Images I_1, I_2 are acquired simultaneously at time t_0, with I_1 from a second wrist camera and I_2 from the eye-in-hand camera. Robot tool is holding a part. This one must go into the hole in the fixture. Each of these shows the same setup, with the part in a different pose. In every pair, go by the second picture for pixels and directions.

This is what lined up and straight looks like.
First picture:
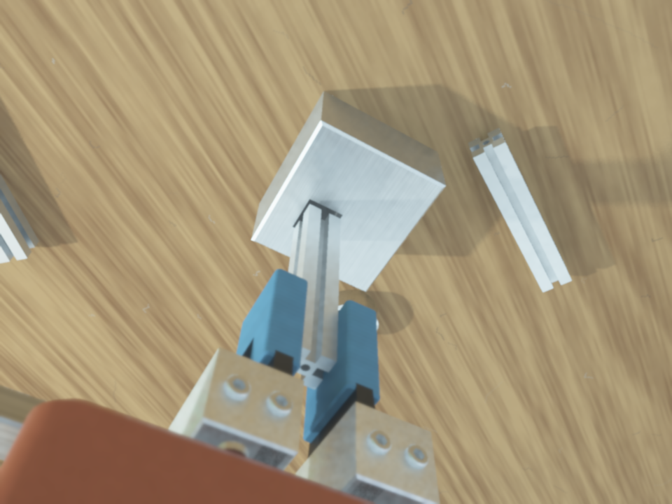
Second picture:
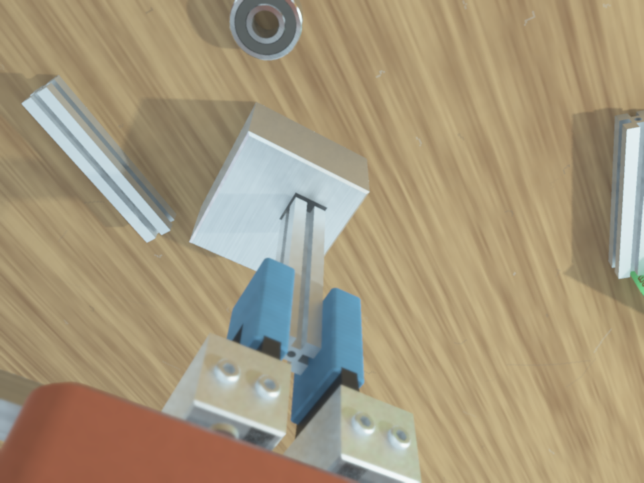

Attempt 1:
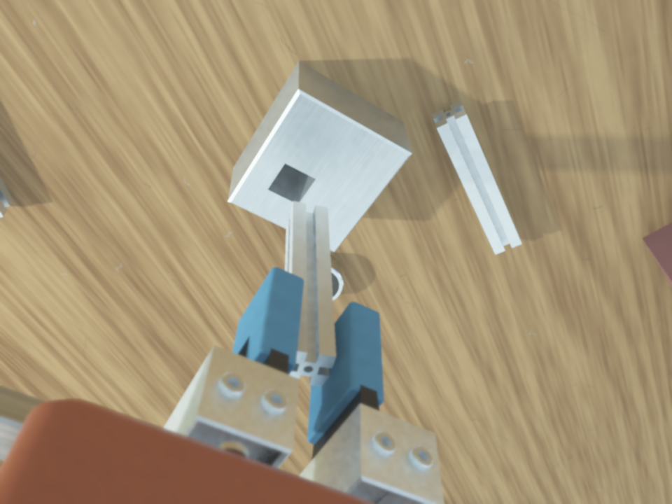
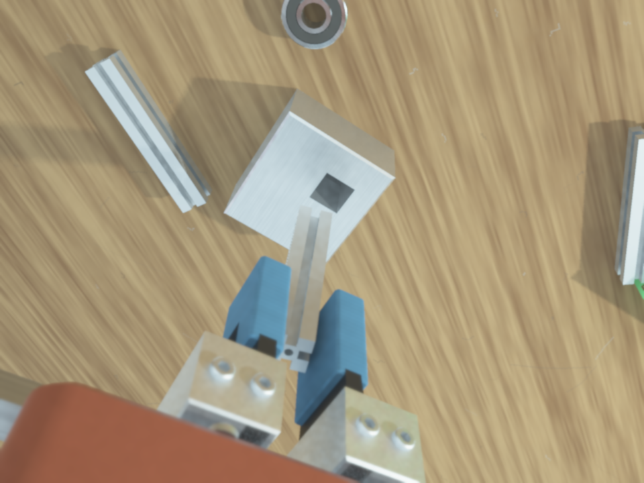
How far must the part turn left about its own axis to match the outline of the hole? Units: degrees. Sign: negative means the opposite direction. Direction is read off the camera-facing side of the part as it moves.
-18
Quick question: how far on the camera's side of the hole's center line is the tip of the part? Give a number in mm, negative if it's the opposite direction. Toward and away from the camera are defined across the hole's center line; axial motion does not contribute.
-0.8
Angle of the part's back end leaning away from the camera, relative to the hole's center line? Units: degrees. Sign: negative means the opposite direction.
0
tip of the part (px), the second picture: (312, 222)
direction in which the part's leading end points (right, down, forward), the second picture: [0.08, -0.53, 0.84]
